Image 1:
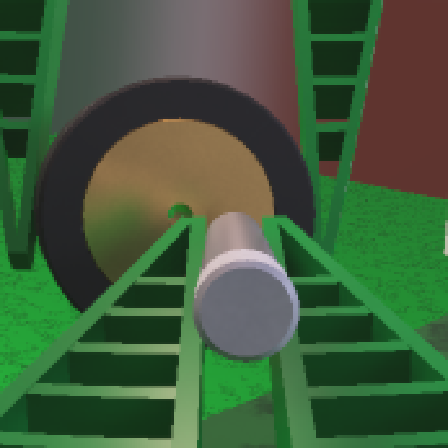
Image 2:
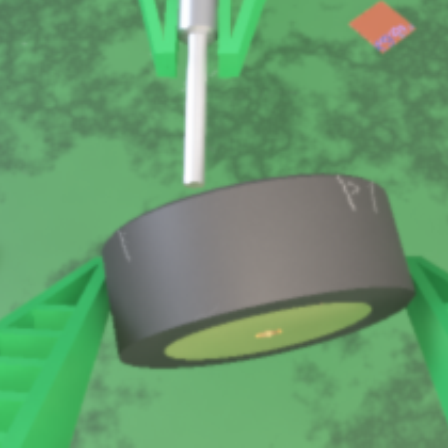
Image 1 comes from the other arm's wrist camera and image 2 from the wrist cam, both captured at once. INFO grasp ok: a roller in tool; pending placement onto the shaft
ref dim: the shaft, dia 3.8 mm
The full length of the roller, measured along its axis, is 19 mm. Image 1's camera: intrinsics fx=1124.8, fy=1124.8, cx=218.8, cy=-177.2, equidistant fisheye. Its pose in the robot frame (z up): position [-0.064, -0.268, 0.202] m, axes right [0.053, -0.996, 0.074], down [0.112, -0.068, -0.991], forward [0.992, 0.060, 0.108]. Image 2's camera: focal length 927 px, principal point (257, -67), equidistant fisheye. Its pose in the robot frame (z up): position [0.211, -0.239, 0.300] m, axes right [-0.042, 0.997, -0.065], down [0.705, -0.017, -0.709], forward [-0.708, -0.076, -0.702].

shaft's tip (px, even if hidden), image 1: (232, 225)
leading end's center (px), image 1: (180, 215)
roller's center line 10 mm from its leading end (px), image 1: (171, 211)
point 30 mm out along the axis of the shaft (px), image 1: (230, 215)
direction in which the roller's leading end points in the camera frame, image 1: [0.20, -0.28, -0.94]
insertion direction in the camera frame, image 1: [0.00, -0.28, -0.96]
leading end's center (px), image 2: (245, 228)
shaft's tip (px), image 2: (194, 184)
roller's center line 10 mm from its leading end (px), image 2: (257, 282)
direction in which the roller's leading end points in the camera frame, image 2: [-0.21, -0.80, 0.56]
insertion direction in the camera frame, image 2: [-0.01, -0.82, 0.57]
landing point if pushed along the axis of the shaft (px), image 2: (245, 182)
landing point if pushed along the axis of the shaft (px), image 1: (178, 218)
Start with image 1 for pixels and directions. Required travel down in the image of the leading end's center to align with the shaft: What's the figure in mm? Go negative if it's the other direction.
1
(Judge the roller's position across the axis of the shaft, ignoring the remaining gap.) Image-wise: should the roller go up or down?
Down
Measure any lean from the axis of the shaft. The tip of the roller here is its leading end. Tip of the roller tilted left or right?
Right
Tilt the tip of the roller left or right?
Left
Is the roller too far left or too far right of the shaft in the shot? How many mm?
Left, 9 mm
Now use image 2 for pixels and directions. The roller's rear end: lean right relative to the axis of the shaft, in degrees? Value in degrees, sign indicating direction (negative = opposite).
11.5
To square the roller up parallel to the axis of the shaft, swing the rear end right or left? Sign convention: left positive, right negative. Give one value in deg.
11.5
